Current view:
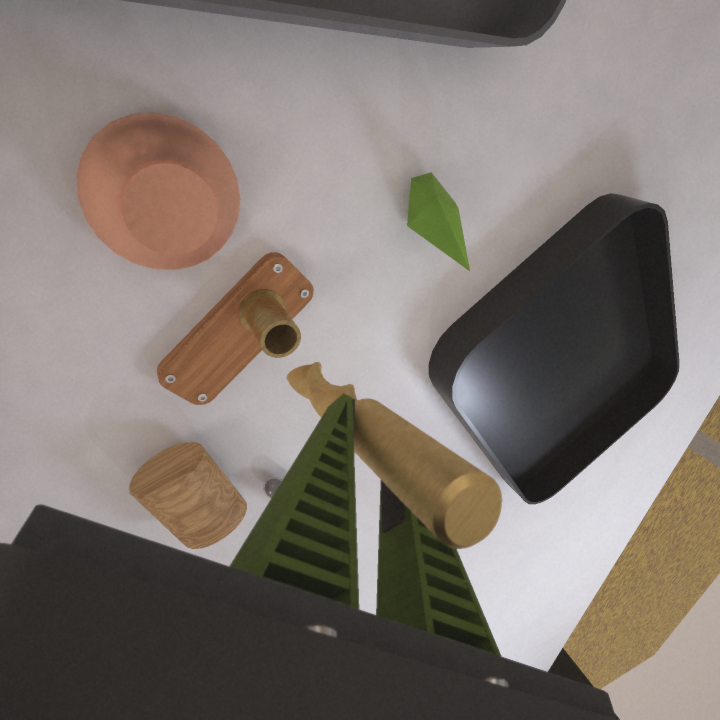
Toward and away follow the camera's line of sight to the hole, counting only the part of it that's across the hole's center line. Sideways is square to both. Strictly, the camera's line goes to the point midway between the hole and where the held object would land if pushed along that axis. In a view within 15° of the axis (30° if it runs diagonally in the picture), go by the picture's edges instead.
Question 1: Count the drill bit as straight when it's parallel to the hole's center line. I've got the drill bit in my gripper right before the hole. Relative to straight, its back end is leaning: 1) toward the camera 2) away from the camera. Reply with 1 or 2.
1
